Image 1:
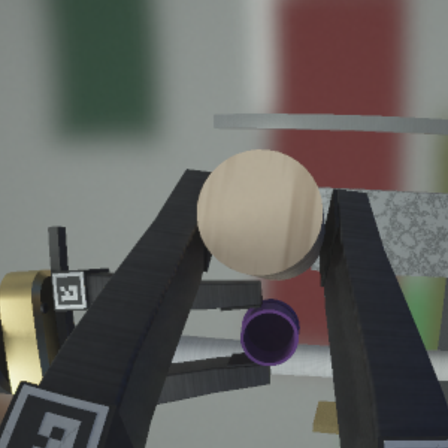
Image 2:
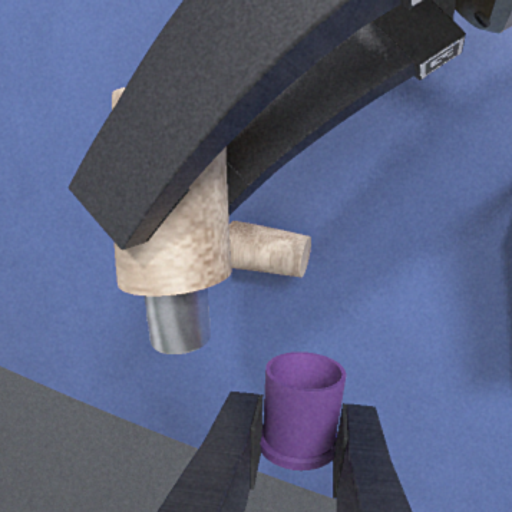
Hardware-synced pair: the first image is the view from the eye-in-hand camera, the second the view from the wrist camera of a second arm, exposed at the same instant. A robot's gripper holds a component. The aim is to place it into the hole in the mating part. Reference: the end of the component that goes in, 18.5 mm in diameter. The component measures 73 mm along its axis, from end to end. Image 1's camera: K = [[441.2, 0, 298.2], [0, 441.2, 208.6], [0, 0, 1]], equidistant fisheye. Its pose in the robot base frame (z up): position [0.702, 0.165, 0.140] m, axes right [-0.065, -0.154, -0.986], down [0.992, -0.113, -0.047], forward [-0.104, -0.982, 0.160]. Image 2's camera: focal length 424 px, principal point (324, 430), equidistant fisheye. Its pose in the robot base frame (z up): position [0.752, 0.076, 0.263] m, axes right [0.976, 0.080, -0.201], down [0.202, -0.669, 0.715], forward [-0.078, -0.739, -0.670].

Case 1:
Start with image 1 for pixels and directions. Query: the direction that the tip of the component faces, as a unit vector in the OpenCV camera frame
[0.03, 0.13, 0.99]
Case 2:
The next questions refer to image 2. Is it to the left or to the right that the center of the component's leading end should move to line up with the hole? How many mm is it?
Right, 36.5 mm
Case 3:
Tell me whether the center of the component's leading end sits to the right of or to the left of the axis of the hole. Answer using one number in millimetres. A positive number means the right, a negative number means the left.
-36.5
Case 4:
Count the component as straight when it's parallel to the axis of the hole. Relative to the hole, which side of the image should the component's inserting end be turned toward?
Left
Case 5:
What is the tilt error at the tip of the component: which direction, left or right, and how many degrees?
Right, 2.9°
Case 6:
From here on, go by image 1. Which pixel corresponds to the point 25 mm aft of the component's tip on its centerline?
(276, 230)
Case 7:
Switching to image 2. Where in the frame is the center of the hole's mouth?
(306, 370)
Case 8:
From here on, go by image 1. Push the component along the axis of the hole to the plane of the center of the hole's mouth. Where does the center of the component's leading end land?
(281, 236)
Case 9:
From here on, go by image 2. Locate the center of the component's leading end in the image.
(180, 339)
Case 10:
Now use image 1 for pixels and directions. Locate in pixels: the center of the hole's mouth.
(269, 338)
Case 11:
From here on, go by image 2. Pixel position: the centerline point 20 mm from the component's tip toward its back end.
(174, 277)
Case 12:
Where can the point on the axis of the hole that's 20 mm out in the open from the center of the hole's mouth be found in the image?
(313, 302)
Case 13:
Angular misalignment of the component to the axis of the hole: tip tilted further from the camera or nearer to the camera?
Further
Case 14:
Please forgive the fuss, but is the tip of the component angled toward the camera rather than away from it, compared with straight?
No
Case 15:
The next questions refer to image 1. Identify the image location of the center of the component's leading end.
(281, 236)
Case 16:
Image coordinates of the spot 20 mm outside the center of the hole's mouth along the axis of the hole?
(267, 349)
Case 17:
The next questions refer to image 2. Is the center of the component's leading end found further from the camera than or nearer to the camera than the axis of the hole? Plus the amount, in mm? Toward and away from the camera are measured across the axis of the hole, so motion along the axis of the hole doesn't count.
Further, 15.2 mm
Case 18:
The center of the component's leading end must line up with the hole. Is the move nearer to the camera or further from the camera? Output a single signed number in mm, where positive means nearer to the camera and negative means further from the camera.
15.2
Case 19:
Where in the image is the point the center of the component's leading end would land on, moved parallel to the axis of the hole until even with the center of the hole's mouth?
(181, 344)
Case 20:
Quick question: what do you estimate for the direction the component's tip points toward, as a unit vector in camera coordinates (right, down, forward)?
[-0.08, 0.76, 0.65]
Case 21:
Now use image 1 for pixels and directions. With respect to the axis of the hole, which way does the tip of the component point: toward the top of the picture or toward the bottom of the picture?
Down
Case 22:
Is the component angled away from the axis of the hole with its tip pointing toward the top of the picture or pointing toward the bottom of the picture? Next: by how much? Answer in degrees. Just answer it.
Down, 1.9°
